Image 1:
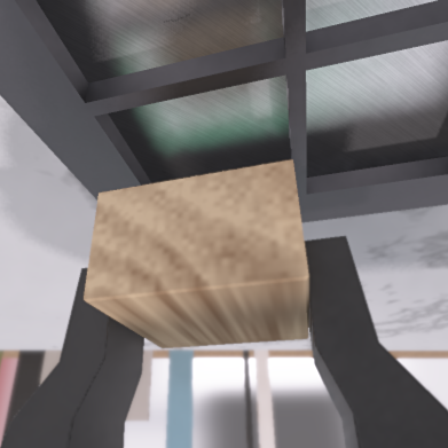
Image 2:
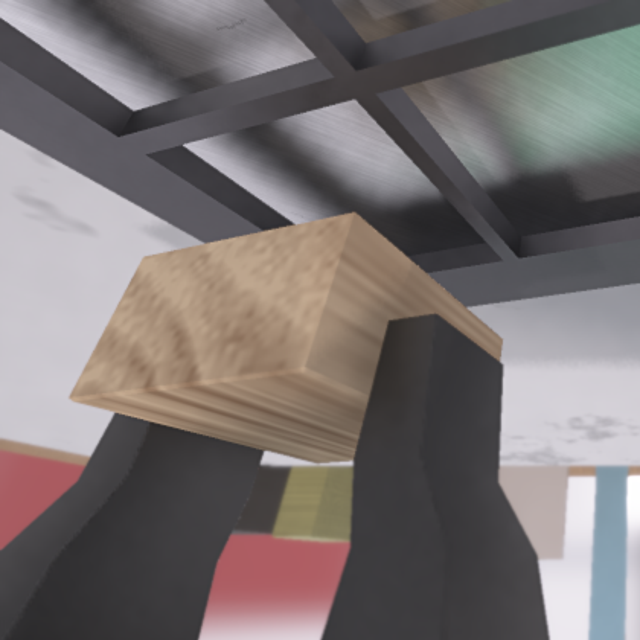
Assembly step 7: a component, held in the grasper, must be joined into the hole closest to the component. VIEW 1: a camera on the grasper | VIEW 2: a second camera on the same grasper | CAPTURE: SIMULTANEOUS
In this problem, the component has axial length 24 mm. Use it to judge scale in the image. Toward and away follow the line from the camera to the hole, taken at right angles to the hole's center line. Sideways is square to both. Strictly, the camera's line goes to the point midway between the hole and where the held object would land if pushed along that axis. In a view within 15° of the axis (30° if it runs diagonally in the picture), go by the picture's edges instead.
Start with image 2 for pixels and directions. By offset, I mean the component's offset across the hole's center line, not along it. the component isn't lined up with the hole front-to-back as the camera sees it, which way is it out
back, away from the camera
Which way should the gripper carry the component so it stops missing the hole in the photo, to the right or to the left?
It should carry it to the left.
